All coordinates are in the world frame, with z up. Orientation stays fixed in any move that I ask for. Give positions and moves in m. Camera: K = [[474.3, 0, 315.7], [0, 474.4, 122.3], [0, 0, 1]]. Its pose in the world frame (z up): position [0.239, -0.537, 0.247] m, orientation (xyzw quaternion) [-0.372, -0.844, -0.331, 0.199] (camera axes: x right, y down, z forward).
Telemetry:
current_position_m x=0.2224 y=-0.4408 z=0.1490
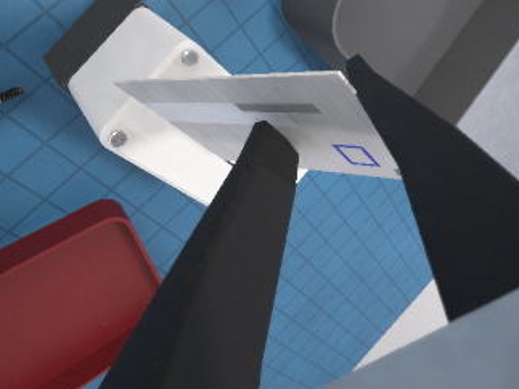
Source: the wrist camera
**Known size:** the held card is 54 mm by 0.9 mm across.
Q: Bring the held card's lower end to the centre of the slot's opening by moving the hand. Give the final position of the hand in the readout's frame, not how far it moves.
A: x=0.2229 y=-0.4201 z=0.1425
